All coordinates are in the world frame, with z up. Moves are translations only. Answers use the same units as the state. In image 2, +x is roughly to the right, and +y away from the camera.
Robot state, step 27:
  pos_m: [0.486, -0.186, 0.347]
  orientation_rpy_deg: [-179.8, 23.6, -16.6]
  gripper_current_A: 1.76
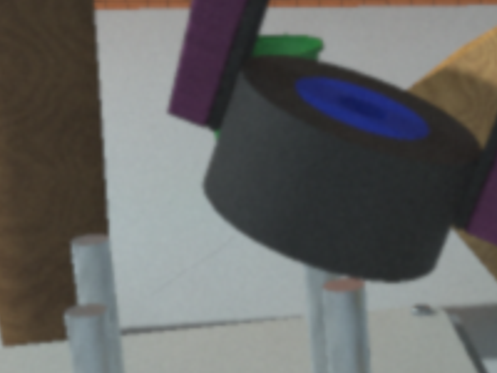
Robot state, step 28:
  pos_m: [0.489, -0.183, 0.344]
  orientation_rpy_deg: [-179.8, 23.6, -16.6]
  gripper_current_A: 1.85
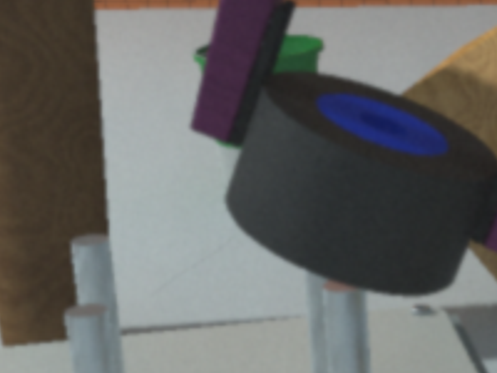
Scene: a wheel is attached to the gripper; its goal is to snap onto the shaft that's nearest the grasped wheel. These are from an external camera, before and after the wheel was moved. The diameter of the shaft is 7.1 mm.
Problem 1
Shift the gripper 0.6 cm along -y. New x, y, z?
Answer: [0.489, -0.189, 0.344]

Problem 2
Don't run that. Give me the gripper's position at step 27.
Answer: [0.486, -0.186, 0.347]

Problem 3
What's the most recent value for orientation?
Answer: [-179.8, 23.6, -16.6]
